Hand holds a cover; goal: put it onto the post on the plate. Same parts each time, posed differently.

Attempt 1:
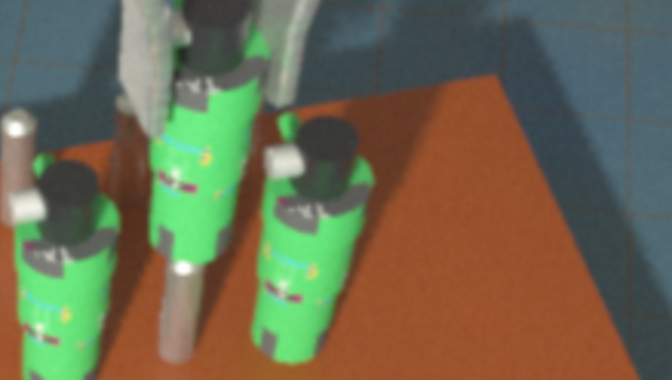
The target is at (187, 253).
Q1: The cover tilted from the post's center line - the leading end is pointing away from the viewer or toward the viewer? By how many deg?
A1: 0°
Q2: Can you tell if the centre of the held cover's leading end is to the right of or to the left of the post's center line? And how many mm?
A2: 0.1 mm right
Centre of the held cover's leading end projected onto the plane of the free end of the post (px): (187, 253)
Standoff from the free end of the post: 5.9 mm

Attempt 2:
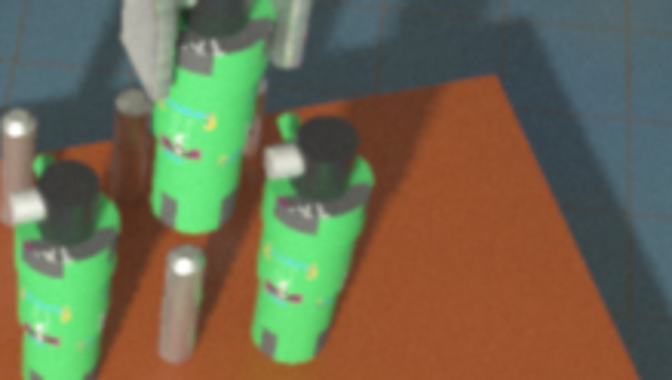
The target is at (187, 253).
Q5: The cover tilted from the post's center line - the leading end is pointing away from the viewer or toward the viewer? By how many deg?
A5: 0°
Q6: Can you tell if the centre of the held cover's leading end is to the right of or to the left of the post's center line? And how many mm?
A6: 0.0 mm
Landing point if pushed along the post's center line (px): (187, 253)
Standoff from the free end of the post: 15.2 mm

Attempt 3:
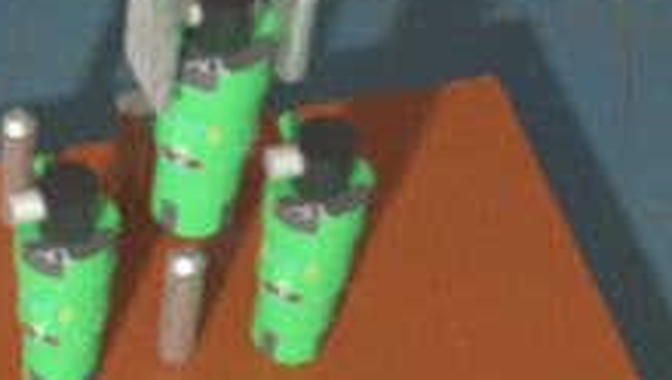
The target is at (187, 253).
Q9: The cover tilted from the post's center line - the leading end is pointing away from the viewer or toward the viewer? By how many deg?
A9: 3° away
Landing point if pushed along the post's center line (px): (188, 245)
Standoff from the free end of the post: 11.8 mm

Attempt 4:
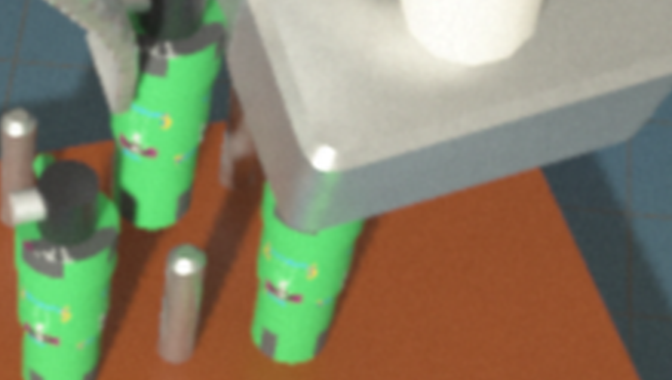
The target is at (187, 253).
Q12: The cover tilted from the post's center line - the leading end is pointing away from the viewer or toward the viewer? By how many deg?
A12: 0°
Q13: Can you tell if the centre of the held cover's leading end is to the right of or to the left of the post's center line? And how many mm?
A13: 7.8 mm left
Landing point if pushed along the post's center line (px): (150, 208)
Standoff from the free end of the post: 3.0 mm

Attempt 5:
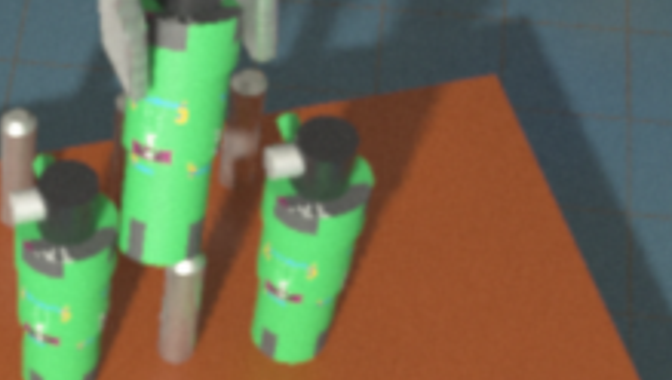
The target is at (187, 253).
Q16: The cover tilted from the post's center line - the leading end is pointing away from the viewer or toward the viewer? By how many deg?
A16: 21° toward
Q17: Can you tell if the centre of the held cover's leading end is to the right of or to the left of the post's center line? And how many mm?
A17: 5.2 mm left
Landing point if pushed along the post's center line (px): (156, 278)
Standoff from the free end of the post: 10.0 mm

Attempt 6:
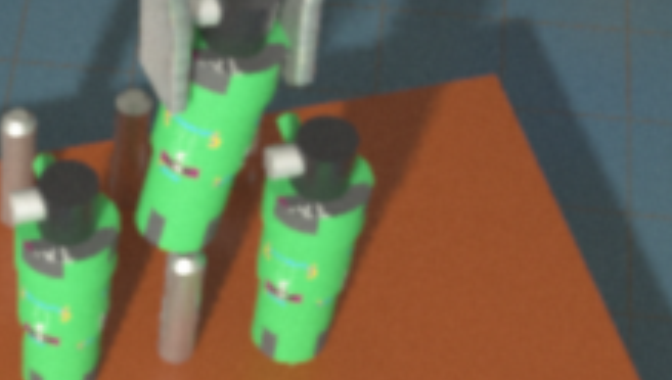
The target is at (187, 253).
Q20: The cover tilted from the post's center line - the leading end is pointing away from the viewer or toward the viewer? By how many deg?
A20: 3° toward
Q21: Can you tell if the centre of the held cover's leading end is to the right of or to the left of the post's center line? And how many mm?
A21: 2.7 mm left
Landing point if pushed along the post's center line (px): (173, 247)
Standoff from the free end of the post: 7.5 mm
